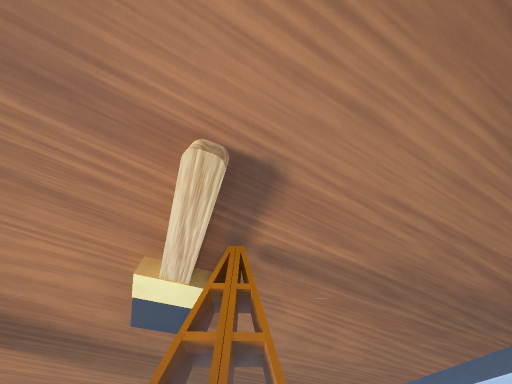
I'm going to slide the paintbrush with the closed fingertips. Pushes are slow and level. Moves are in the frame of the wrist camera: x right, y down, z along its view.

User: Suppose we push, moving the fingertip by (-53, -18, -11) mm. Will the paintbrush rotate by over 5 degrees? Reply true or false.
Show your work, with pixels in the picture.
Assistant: The push goes from (236, 255) to (132, 228).
In the picture, it goes mostly left.
The center of mass is at (175, 277).
The push's line passes above the center of mass.
Pushing left, above the center of mass, turns it counterclockwise.
Answer: true

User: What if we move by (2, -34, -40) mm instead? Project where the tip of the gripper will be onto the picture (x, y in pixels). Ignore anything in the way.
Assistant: (230, 199)
